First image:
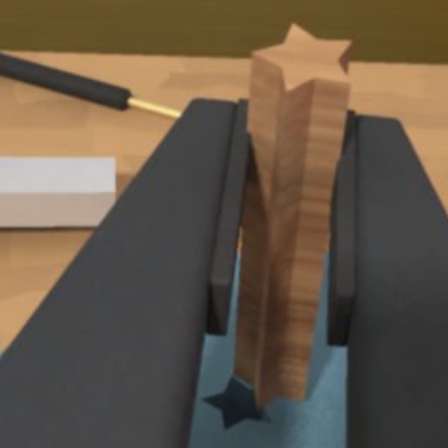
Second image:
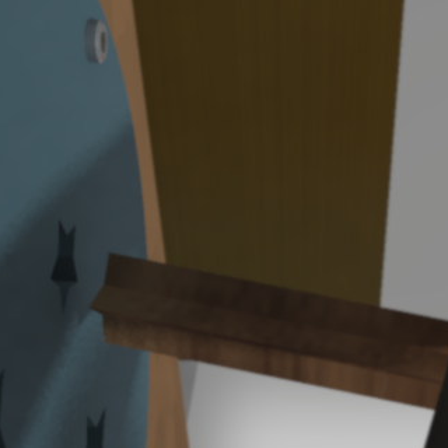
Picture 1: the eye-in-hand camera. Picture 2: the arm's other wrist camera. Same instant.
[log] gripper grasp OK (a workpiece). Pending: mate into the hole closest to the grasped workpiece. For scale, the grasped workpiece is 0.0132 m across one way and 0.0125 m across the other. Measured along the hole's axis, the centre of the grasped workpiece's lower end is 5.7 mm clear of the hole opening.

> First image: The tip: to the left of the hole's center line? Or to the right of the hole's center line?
right

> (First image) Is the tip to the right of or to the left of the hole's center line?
right

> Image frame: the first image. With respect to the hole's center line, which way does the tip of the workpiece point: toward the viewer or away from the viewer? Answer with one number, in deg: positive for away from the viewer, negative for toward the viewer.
+16

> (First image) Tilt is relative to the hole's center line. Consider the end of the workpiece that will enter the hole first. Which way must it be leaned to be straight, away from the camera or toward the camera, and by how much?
Toward the camera, 16°

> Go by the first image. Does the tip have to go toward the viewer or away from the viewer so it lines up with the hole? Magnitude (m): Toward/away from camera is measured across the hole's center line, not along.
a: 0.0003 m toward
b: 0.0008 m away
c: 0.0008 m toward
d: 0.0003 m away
c

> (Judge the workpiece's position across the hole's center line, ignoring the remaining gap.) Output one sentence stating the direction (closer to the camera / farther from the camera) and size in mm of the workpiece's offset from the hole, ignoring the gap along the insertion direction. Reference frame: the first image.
The workpiece is 0.8 mm farther from the camera.

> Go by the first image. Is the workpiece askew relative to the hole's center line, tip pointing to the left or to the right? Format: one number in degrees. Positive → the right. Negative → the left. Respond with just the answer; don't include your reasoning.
+1

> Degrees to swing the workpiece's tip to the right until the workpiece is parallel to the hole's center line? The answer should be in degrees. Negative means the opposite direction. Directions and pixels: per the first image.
-1
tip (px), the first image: (272, 378)
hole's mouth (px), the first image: (240, 402)
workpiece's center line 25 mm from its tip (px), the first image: (282, 292)
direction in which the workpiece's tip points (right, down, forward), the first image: [-0.10, 0.72, 0.69]
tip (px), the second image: (114, 294)
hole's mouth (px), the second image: (65, 264)
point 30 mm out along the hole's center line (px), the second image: (292, 276)
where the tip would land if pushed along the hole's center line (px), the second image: (71, 291)
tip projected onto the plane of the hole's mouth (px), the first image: (269, 402)
